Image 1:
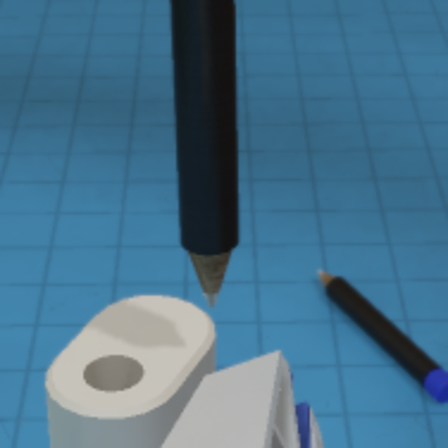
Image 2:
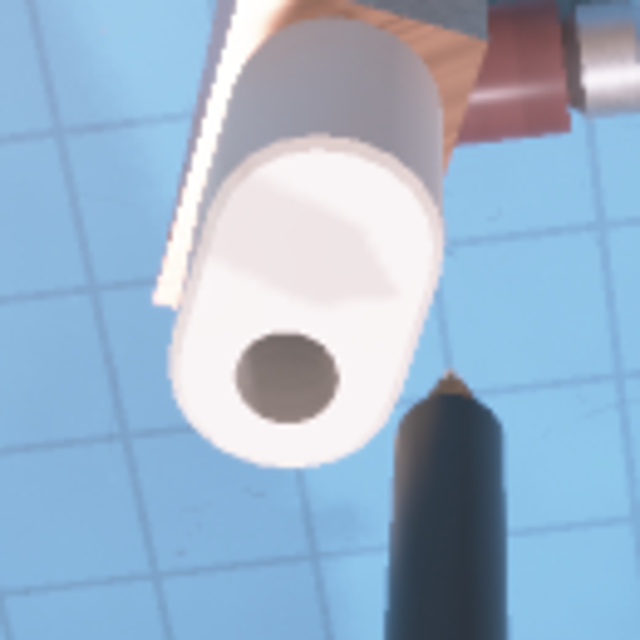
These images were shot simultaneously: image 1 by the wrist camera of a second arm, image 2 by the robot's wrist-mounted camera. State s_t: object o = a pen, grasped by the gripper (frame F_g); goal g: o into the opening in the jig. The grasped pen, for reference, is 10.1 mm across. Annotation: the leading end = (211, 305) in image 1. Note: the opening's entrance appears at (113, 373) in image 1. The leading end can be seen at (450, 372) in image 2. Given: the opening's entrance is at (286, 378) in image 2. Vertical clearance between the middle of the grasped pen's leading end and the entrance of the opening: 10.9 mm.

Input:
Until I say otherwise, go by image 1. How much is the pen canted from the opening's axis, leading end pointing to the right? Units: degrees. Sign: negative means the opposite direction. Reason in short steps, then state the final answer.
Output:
Leading end at (211, 305)
50 mm back along its center line: (203, 39)
If it were straight, that would be at (208, 38)
The difference has a component of 5.4 px to the left
At about 6.41 px/mm, that's 5.4 / 6.41 = 0.8 mm
Its tail end leans asin(0.8 / 50) = 1° that way, so its leading end points to the right
Final answer: 1
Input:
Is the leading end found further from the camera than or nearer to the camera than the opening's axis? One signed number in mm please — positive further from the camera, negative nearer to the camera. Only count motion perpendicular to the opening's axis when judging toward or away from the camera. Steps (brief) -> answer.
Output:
Image 1: leading end at (211, 305), opening at (113, 373)
Image 2: leading end at (450, 372), opening at (286, 378)
Let g be the gap along the axis, d the offset away from image 1's camera, and s the offset to the right in image 1
s ≈ 17.3 mm
In image 1 it looks 10.3 mm out along the axis: 0.8 g + 0.59 d - 0.03 s = 10.3
In image 2 it looks -2.1 mm out along the axis: 0.47 g - 0.84 d - 0.26 s = -2.1
Solving: g = 11.1 mm, d = 3.3 mm
Final answer: 3.3
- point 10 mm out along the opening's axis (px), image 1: (111, 325)
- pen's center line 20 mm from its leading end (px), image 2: (449, 478)
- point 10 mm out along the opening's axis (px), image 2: (281, 426)
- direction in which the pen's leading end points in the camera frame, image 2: [0.01, -0.46, 0.89]
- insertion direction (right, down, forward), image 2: [0.00, -0.46, 0.89]
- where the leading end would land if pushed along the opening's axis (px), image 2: (450, 321)
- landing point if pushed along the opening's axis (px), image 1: (212, 357)
